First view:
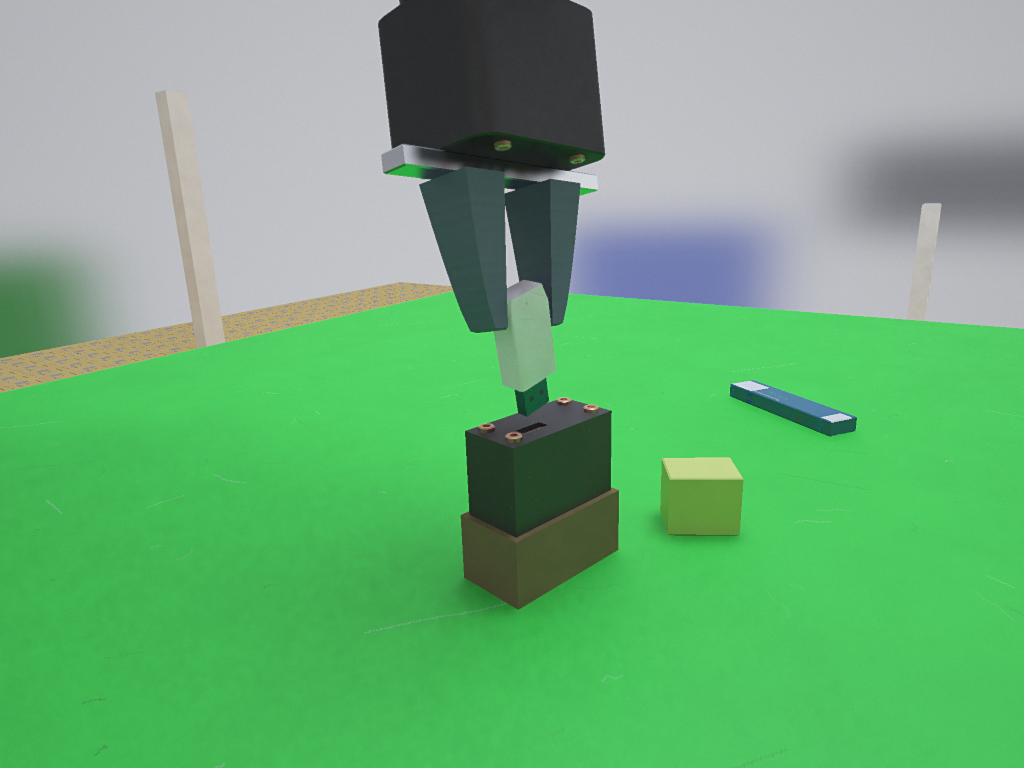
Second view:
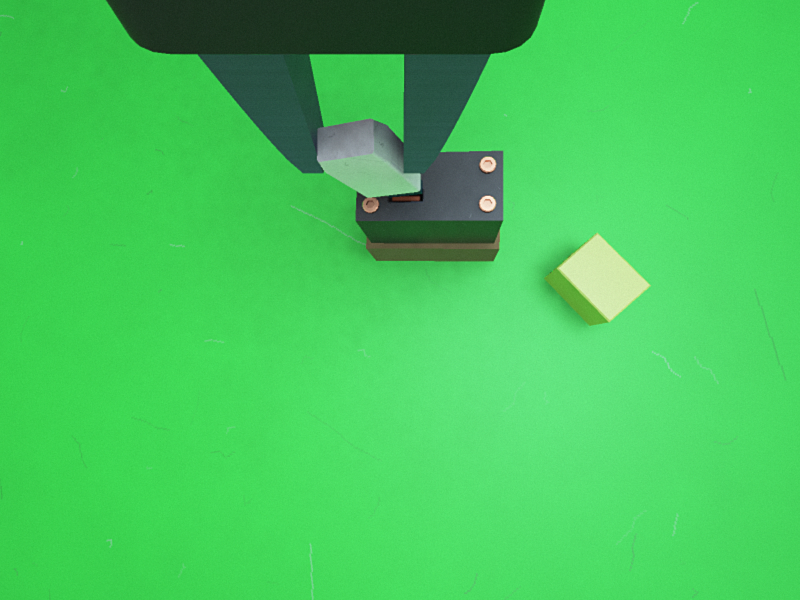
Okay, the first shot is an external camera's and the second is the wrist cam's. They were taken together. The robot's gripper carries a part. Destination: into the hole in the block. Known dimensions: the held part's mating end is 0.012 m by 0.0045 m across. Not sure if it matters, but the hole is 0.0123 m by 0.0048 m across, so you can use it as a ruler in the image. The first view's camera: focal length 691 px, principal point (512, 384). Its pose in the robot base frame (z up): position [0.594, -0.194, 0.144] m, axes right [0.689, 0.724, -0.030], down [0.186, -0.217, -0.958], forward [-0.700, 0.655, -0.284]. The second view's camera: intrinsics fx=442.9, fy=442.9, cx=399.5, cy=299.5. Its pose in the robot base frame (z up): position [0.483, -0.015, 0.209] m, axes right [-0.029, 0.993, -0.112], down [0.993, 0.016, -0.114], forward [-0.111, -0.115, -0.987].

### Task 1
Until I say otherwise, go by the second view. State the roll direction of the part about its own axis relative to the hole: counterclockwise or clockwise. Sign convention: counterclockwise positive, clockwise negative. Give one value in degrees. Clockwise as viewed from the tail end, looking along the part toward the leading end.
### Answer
+2

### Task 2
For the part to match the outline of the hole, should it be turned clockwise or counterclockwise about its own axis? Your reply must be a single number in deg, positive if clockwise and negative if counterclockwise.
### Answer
+2

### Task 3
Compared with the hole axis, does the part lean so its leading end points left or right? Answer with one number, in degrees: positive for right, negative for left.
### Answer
+14

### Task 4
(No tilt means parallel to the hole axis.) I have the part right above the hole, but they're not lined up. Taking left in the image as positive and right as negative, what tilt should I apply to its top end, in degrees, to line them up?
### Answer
-14°

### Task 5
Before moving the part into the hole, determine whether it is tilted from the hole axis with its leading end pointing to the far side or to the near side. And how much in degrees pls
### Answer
1° to the far side

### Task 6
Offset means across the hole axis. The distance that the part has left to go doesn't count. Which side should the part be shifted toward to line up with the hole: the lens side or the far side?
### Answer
the far side

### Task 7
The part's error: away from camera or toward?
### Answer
Toward the camera.

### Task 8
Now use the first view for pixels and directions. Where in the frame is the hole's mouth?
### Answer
(531, 428)

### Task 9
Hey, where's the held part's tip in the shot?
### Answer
(533, 407)

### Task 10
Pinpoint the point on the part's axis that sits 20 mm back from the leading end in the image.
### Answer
(526, 357)

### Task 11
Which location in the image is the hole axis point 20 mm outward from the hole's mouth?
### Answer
(530, 373)

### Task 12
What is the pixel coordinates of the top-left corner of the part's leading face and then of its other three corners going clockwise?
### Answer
(517, 413), (540, 398), (549, 401), (527, 417)

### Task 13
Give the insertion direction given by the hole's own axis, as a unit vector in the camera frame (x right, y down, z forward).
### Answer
[0.03, 0.96, 0.28]

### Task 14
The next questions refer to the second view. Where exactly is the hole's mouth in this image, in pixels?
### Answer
(405, 195)

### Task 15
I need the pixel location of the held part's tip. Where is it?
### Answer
(405, 189)

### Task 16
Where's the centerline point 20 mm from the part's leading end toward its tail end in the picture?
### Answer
(383, 171)

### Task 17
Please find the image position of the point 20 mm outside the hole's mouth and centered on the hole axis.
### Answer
(399, 172)

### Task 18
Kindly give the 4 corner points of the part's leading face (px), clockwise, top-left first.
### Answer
(388, 184), (422, 180), (422, 193), (389, 197)

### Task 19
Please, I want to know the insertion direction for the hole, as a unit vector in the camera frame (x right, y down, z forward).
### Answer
[0.11, 0.11, 0.99]

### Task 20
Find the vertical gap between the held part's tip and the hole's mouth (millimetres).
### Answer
7.6

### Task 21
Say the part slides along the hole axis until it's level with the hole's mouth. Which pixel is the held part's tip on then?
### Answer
(407, 197)

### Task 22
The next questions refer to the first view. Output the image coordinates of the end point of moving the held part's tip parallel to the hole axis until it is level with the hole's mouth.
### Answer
(534, 427)

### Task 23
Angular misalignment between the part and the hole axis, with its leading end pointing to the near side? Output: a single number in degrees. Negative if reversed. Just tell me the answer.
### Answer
-13

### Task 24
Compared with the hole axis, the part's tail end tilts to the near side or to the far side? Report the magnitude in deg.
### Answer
13° to the near side

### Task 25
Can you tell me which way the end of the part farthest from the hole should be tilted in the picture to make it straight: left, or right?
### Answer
Right

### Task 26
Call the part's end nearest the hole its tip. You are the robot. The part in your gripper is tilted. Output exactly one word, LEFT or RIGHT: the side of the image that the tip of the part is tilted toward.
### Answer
RIGHT
